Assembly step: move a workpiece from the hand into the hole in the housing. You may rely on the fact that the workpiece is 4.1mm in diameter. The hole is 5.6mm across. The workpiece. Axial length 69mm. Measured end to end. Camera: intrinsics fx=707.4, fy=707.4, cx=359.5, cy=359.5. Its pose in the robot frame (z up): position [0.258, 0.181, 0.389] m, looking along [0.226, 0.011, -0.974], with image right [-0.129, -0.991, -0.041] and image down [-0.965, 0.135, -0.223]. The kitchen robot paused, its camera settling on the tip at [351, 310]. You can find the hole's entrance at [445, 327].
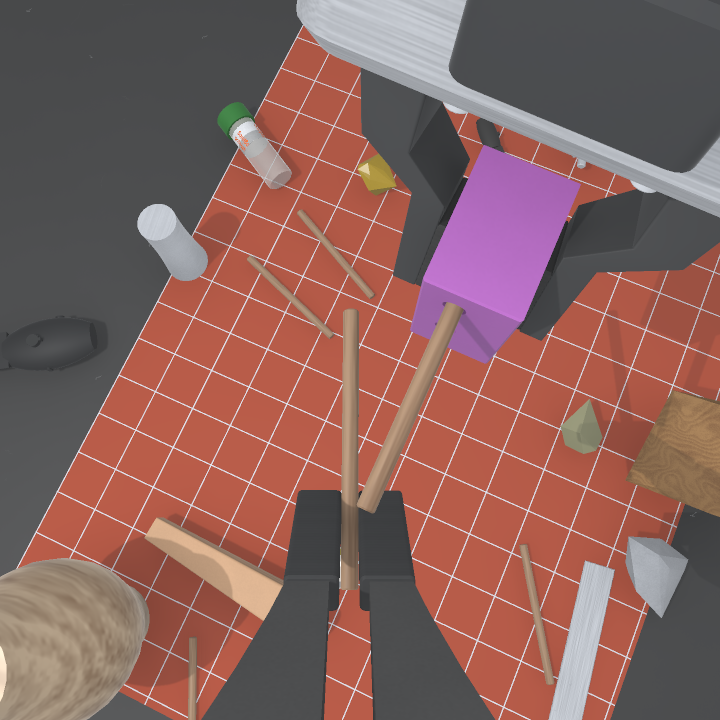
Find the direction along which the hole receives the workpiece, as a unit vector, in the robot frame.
[0.85, -0.53, 0.01]
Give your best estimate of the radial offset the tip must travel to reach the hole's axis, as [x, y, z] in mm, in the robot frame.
[-13.0, -20.7, 10.1]
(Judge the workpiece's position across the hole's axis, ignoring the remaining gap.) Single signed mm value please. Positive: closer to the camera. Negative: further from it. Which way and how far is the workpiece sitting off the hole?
-12.7
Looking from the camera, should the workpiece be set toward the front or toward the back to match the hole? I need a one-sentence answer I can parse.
It should be set toward the front.
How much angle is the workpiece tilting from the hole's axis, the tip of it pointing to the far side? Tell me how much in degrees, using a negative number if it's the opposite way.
8
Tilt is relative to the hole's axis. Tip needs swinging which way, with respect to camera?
Toward the camera.
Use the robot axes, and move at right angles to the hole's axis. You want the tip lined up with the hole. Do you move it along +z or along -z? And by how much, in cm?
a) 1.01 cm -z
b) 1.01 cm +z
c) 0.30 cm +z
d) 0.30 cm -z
b
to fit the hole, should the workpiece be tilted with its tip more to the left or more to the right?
right
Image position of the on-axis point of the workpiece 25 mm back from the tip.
[350, 404]
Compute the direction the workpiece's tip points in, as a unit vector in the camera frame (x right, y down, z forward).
[0.00, -0.95, 0.30]
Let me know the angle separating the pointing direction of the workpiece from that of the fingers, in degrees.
57
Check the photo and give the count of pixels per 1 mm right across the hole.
4.1
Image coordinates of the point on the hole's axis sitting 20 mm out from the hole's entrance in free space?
[412, 402]
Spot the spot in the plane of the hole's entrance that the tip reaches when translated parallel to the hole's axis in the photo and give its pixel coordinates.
[355, 301]
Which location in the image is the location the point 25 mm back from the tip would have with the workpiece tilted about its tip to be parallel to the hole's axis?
[310, 397]
